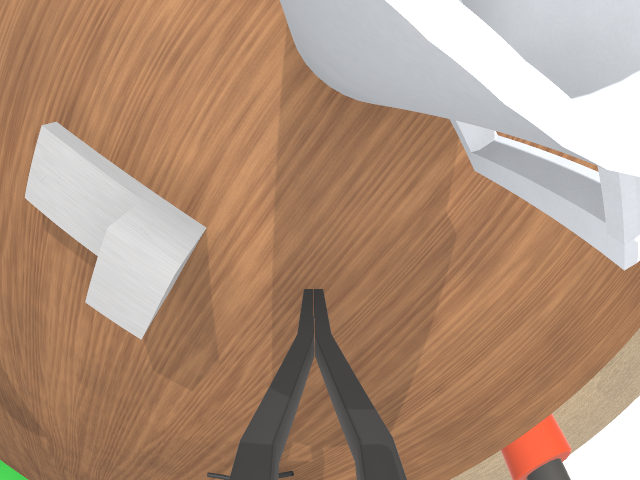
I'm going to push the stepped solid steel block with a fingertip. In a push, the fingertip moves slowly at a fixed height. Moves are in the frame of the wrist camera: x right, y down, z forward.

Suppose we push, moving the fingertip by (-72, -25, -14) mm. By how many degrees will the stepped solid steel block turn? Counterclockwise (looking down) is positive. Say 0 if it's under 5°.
0

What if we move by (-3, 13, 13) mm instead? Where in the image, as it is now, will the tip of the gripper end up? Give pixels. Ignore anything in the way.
(307, 321)
